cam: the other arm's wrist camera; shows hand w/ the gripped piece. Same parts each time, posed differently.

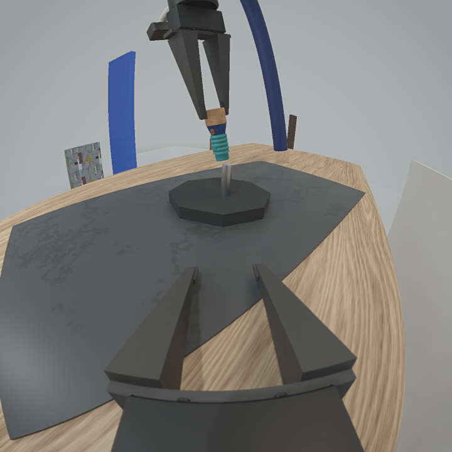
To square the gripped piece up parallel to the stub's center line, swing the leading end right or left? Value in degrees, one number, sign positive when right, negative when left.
-12

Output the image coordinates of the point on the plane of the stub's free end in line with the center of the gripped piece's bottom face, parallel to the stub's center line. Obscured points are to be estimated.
(222, 162)

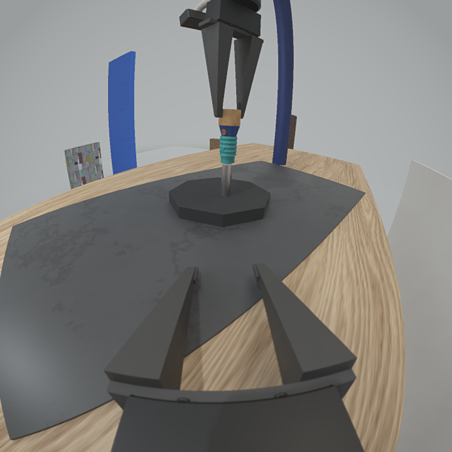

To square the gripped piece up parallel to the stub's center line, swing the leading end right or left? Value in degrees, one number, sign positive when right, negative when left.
0

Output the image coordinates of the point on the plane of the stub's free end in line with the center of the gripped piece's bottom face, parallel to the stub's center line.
(227, 164)

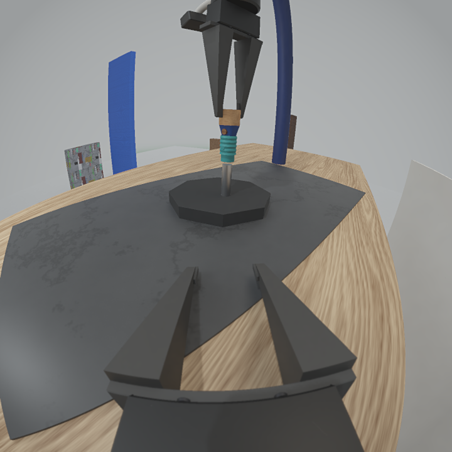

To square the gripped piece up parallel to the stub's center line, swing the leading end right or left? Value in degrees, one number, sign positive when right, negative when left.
0

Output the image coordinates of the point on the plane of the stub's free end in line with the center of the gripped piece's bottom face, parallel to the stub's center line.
(227, 163)

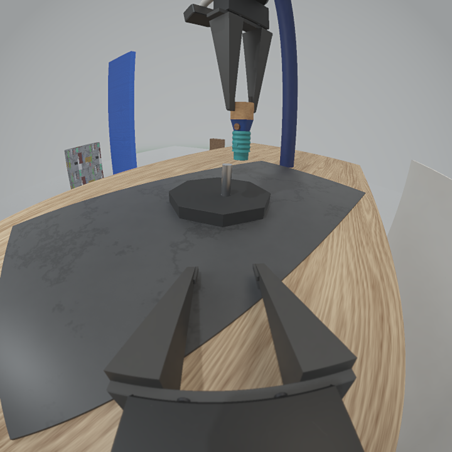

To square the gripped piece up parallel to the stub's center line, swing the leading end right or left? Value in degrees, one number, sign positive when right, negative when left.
-2

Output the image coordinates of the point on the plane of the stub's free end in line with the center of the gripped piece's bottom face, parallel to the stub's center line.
(240, 168)

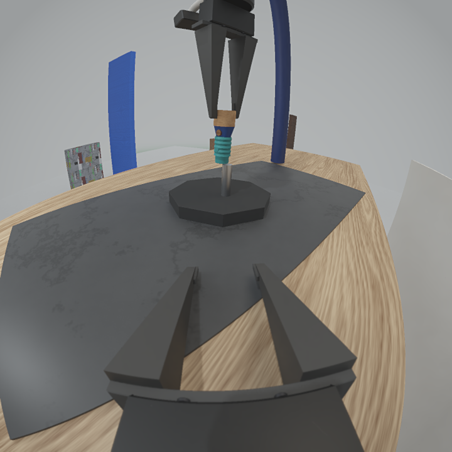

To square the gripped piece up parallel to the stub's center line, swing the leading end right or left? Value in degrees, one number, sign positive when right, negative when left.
1

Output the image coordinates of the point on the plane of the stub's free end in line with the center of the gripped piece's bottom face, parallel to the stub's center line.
(221, 163)

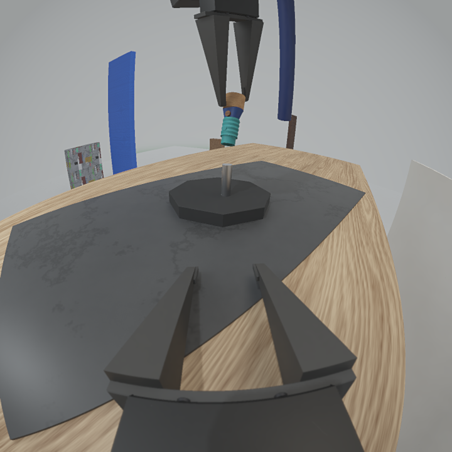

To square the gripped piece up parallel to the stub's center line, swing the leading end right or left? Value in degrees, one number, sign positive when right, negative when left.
5

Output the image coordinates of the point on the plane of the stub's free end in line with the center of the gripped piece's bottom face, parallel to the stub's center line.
(226, 164)

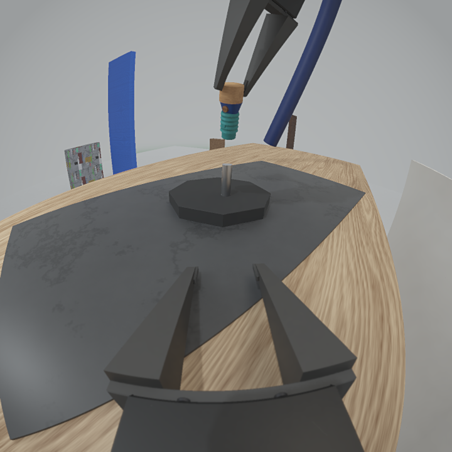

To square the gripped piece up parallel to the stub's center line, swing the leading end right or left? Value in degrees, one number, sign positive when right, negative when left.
1

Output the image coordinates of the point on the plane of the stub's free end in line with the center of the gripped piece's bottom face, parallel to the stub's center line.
(227, 164)

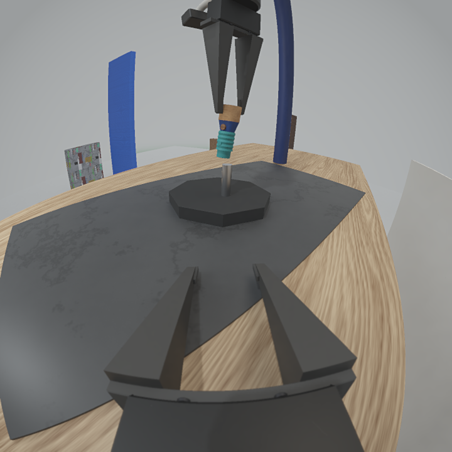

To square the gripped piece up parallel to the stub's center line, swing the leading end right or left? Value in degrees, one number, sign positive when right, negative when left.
6

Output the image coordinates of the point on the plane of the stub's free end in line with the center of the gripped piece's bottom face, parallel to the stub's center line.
(222, 163)
